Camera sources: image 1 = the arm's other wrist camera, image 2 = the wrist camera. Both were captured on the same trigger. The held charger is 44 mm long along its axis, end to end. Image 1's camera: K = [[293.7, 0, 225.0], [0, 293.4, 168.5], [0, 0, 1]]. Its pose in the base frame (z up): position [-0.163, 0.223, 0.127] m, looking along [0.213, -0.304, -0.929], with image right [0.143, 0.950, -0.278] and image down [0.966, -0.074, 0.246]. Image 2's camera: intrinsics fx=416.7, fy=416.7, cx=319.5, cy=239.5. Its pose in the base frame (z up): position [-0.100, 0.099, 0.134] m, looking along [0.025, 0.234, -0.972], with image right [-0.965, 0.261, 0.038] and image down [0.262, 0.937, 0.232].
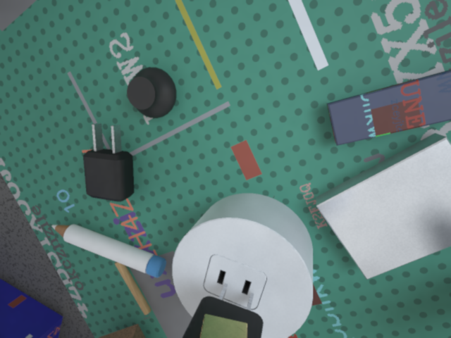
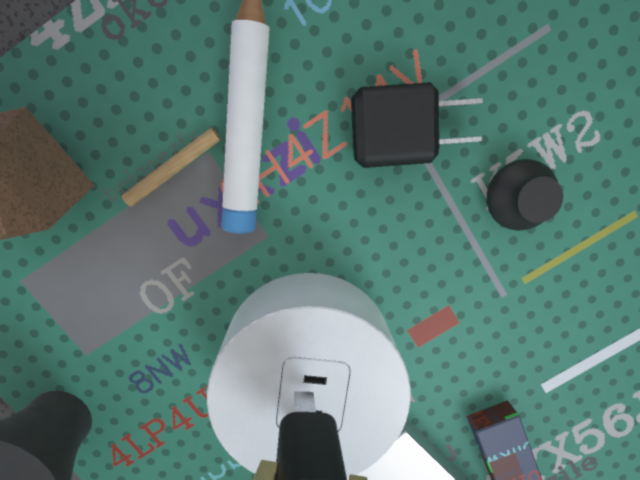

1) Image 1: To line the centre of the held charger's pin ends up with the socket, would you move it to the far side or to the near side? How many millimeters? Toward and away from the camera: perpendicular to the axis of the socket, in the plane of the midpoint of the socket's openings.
near side, 3.0 mm
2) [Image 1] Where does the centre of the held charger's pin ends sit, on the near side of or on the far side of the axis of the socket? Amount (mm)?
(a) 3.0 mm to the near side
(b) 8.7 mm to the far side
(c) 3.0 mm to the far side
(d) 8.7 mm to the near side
c
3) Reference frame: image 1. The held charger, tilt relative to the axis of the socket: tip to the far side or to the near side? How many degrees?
far side, 4°
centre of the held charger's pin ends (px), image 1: [238, 293]
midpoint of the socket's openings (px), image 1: [233, 282]
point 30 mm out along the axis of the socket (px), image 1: [214, 329]
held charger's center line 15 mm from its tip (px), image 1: [231, 314]
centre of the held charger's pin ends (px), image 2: [301, 409]
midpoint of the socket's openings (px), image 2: [312, 396]
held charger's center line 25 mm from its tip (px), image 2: [306, 469]
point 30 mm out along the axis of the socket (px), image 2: [315, 464]
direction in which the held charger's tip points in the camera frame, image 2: [-0.09, -0.27, 0.96]
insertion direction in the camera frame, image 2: [-0.04, -0.23, 0.97]
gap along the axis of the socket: 2.2 mm
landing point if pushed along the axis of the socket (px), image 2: [301, 405]
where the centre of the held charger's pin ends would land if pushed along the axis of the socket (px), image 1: [239, 290]
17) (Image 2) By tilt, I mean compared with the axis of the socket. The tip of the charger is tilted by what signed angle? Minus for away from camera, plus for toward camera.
+2°
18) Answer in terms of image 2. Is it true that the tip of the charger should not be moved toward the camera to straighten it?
Yes
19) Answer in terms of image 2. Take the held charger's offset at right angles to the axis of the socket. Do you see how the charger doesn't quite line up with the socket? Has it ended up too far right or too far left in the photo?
It's ended up too far left.
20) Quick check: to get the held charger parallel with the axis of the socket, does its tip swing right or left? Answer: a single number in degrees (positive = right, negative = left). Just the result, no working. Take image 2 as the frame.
3
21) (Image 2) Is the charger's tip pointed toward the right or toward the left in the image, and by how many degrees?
Toward the left, 3°
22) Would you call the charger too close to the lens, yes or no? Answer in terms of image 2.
No
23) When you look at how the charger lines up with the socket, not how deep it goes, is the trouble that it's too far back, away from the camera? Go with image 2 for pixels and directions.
Yes
